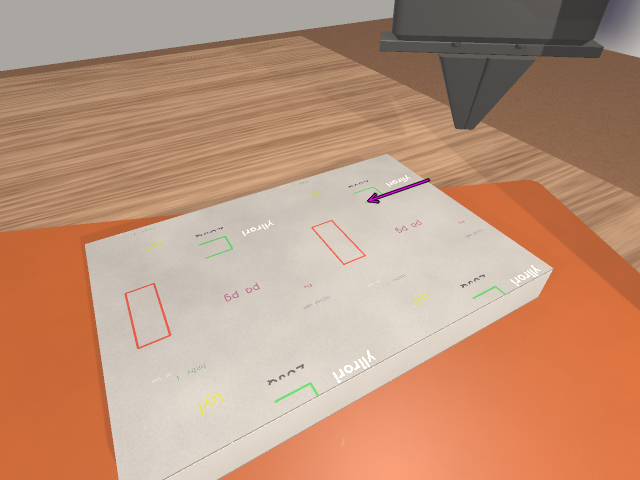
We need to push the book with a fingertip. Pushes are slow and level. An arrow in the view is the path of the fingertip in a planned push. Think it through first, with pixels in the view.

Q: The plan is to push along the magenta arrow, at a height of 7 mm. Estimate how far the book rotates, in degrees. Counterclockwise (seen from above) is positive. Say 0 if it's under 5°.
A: Center of mass: (309, 270)
Path: (428, 180) to (369, 200)
Looking along the push, its line passes 41 mm right of the center of mass.
Pushing on the right turns it counterclockwise.
Answer: 9
